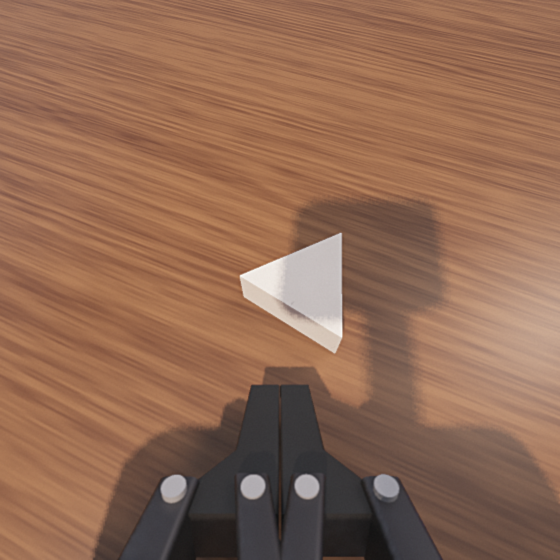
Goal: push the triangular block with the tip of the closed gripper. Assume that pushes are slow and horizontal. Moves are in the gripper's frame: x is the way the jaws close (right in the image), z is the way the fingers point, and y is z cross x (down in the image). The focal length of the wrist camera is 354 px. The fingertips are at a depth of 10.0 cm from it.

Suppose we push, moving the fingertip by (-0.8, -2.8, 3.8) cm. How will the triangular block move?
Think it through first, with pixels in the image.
The push goes from (279, 403) to (257, 262).
In the image, it goes mostly up.
The center of mass is at (306, 290).
The push's line passes left of the center of mass.
Pushing up, left of the center of mass, turns it clockwise.
Answer: It slides, and turns clockwise by about 40° (seen from above).
